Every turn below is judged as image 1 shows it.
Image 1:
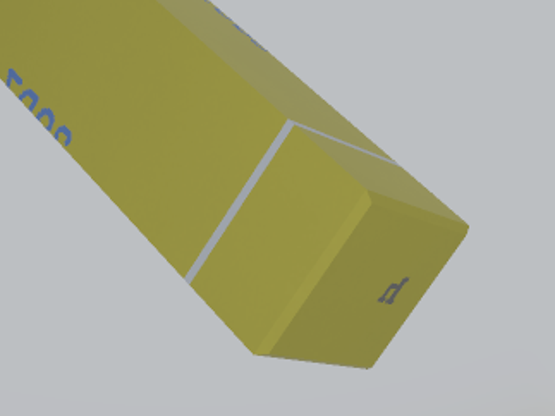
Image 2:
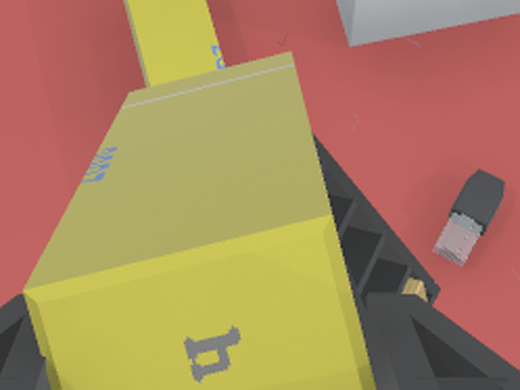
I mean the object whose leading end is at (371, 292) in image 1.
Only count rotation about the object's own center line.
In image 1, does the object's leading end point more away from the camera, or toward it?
toward
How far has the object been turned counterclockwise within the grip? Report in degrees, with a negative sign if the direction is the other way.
-14
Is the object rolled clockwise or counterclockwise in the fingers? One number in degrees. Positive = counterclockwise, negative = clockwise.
-14
